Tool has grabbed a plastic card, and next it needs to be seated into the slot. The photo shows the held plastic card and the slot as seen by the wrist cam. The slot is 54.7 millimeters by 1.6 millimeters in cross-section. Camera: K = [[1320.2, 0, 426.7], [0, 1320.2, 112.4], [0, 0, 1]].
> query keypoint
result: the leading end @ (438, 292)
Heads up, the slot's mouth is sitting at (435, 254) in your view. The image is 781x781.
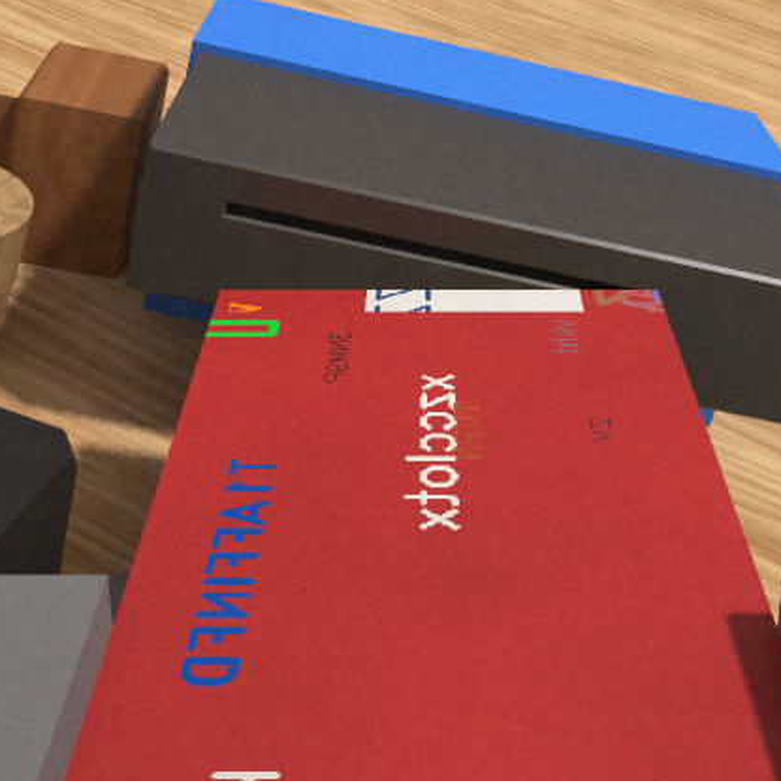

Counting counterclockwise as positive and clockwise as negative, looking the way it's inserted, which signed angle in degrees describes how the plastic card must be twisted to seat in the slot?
-13.4°

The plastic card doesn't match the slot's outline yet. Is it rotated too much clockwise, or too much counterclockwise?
It's rotated too much counterclockwise.

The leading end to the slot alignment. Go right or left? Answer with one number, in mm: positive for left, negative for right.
0.4

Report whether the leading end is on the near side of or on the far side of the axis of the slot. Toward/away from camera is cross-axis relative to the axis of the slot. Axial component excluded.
far side

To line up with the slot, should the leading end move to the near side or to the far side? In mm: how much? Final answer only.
1.6 mm to the near side
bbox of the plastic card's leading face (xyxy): [231, 289, 646, 295]
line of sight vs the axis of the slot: 25.8°
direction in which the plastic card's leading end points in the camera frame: [0.00, -0.34, 0.94]
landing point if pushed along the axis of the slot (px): (438, 265)
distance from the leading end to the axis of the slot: 1.7 mm
